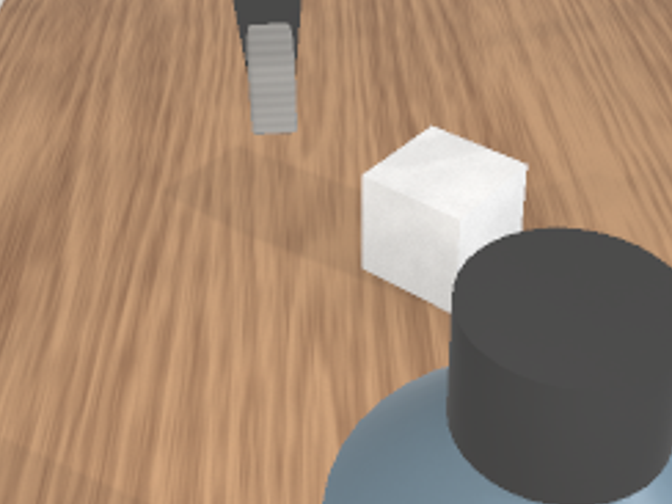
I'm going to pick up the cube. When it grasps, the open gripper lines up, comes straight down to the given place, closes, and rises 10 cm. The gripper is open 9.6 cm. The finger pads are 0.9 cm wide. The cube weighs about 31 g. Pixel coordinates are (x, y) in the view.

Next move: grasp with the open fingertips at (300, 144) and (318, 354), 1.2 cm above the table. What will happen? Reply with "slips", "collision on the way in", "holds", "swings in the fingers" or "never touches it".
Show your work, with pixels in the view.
Way in: clear.
Between the pads: nothing. They close 1.1 cm to the side of it.
Answer: never touches it
